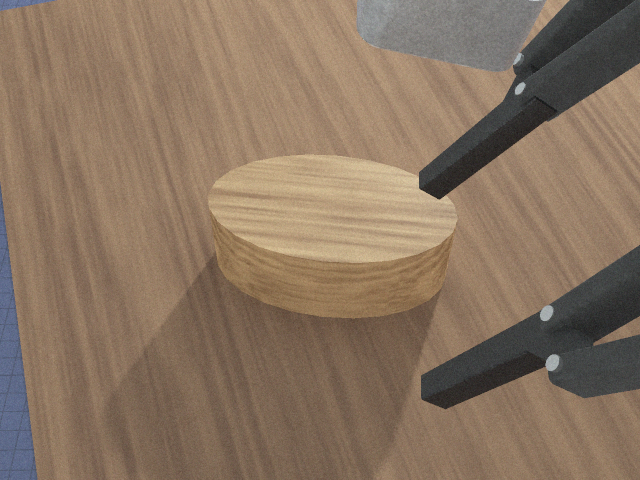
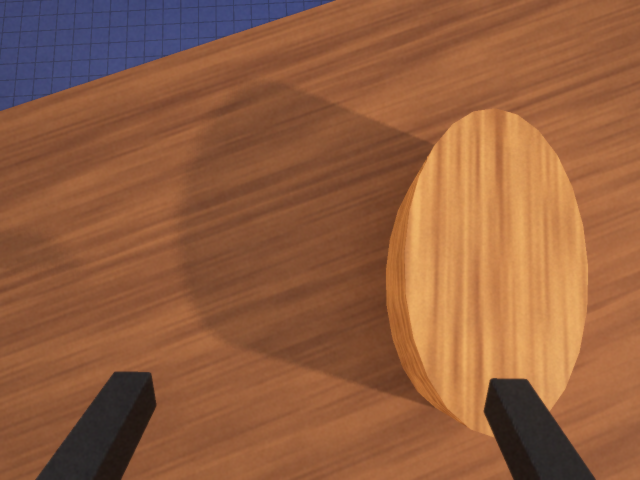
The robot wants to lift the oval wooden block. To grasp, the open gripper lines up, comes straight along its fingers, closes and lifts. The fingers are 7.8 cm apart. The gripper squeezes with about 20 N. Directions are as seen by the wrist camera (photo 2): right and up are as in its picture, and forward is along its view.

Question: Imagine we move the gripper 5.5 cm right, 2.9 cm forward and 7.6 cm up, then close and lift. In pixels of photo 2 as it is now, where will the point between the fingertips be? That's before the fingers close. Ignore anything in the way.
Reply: [504, 105]

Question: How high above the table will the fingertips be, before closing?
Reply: 5.8 cm

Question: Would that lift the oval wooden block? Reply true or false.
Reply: false
